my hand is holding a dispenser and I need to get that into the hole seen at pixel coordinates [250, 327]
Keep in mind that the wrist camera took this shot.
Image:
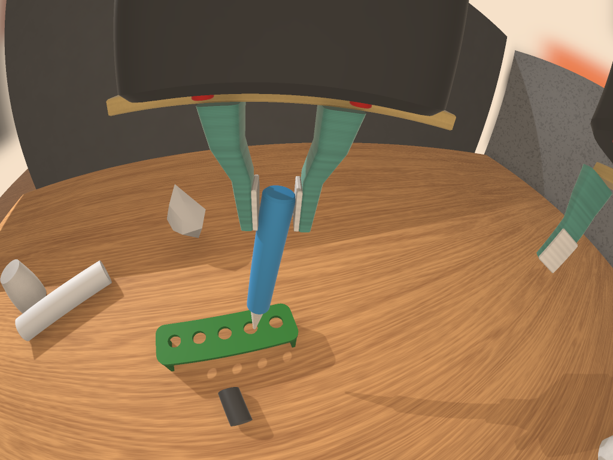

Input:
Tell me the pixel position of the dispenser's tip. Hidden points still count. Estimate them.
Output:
(254, 328)

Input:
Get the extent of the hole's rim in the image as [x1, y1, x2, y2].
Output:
[243, 321, 257, 333]

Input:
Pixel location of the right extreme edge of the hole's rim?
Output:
(257, 326)

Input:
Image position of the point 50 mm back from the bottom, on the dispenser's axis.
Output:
(263, 277)

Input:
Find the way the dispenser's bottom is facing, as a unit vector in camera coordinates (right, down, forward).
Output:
[-0.24, 0.79, 0.57]

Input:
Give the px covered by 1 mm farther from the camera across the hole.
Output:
1.1

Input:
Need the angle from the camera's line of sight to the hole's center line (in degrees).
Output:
27 degrees

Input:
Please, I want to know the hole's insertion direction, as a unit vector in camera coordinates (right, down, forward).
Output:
[-0.10, 0.76, 0.64]

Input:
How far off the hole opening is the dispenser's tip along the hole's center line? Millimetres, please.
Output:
28.1 mm

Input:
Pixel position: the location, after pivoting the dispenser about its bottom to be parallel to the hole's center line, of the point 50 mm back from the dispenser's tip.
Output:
(247, 281)

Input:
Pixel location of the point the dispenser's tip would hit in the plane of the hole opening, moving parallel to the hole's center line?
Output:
(257, 344)

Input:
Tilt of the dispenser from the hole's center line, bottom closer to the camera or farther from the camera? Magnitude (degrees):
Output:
Closer, 1 degree

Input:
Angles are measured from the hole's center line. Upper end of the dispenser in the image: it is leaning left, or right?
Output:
right

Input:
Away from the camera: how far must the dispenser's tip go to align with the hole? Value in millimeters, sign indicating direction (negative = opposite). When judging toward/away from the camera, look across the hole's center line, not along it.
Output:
+15.1
